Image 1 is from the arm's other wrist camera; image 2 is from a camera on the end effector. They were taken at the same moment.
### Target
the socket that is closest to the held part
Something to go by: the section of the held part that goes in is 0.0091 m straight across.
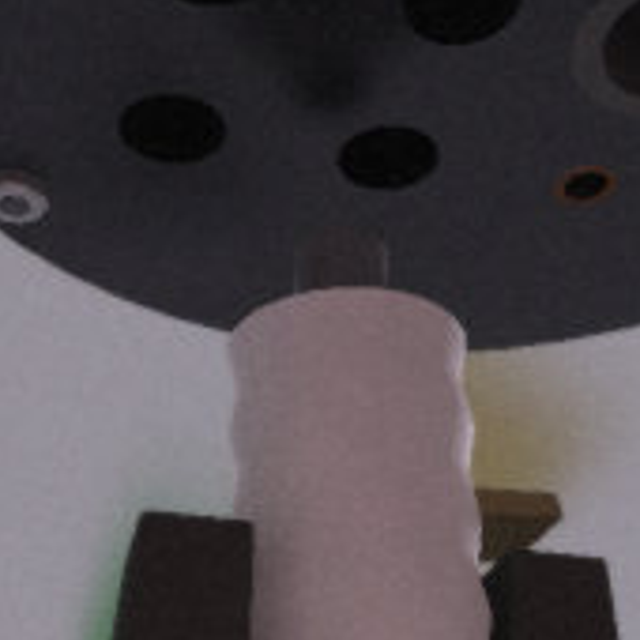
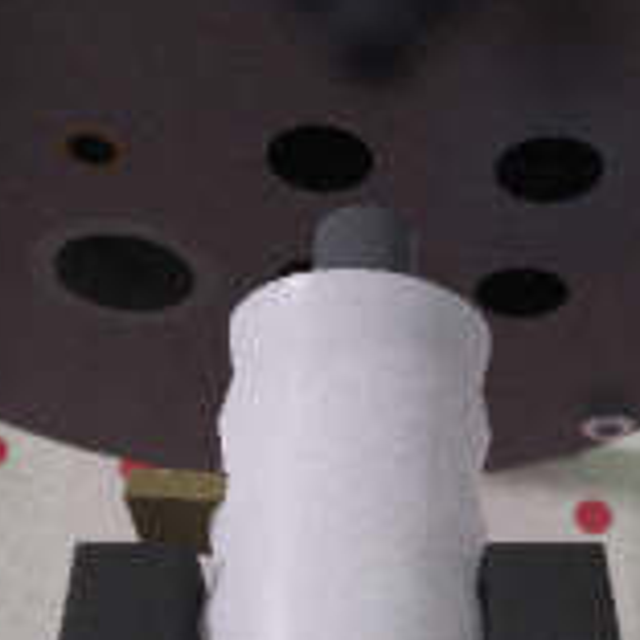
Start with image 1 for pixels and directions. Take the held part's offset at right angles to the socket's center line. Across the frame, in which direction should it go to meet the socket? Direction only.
right

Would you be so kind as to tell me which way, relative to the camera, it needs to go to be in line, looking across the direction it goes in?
Toward the camera
